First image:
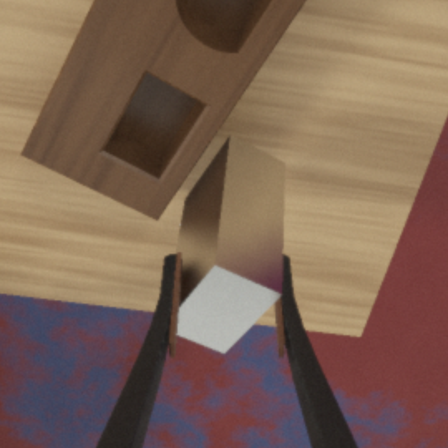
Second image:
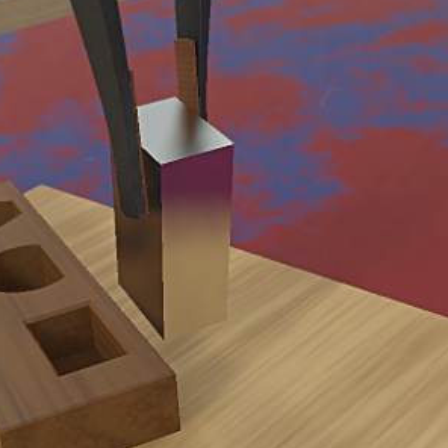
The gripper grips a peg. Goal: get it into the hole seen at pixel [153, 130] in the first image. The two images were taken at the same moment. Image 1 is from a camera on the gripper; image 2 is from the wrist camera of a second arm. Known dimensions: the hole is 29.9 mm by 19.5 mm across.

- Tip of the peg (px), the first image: [233, 181]
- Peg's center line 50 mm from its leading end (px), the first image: [220, 303]
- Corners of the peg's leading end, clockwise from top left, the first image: [230, 134], [285, 162], [236, 223], [184, 199]
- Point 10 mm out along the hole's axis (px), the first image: [149, 147]
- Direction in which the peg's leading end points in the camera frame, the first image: [0.07, -0.72, 0.69]
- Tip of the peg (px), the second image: [170, 301]
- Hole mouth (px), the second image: [75, 336]
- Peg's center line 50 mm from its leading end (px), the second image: [168, 139]
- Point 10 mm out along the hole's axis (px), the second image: [70, 305]
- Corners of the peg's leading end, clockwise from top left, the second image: [118, 283], [176, 265], [226, 319], [164, 341]
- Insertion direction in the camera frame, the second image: [0.13, 0.82, 0.56]
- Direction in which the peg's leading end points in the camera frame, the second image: [0.07, 0.75, 0.65]
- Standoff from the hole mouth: 2.5 mm
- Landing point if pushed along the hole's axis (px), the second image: [171, 308]
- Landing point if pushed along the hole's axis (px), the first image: [233, 177]

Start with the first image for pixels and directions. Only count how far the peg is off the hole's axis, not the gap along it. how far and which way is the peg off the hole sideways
25.8 mm right

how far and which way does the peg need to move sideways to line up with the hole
25.8 mm left

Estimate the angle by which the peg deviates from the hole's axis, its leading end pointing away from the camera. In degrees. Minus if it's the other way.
-7

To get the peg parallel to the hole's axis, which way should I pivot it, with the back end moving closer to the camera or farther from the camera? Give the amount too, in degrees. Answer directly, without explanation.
Closer, 7°

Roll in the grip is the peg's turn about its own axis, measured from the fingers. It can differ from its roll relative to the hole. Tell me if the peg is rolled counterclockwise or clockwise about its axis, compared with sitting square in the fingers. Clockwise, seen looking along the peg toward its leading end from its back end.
Clockwise

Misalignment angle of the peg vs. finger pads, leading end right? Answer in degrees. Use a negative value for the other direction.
+4

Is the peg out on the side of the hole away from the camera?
Yes

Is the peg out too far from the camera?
Yes

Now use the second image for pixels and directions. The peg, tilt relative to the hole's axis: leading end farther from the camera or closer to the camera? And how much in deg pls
Farther, 7°

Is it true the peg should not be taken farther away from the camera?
Yes
